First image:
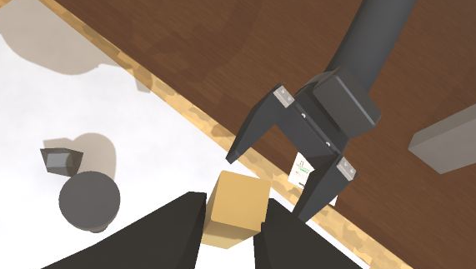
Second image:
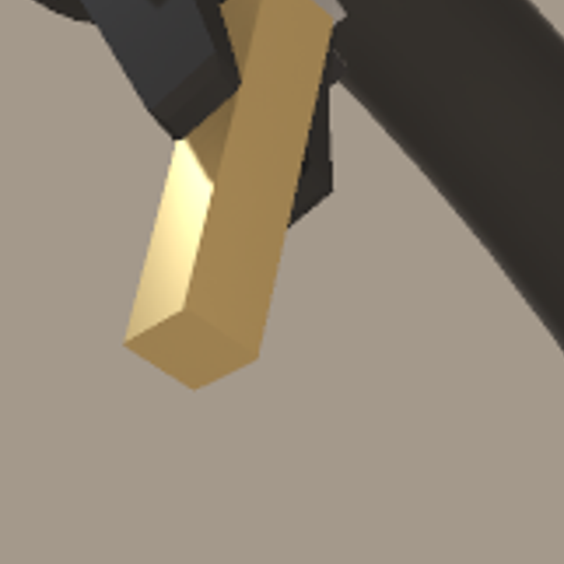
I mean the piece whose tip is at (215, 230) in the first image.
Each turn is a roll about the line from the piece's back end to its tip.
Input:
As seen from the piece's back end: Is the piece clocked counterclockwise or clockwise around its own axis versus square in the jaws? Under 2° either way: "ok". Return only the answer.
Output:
Clockwise
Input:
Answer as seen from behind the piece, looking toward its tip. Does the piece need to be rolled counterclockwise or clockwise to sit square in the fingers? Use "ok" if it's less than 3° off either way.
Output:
Counterclockwise
